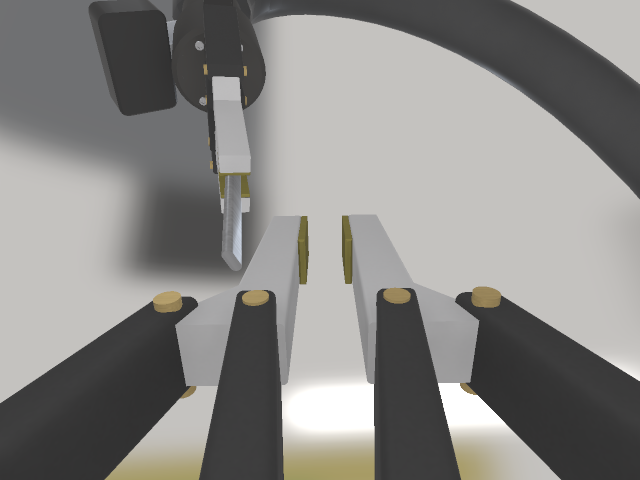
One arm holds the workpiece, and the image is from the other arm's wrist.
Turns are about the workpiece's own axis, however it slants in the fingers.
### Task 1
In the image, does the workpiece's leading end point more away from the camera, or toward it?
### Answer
toward
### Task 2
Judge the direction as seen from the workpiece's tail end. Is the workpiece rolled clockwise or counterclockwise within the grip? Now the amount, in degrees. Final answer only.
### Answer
clockwise, 27.3°
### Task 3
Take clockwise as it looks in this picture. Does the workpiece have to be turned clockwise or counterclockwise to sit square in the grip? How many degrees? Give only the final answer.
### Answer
clockwise, 27.3°
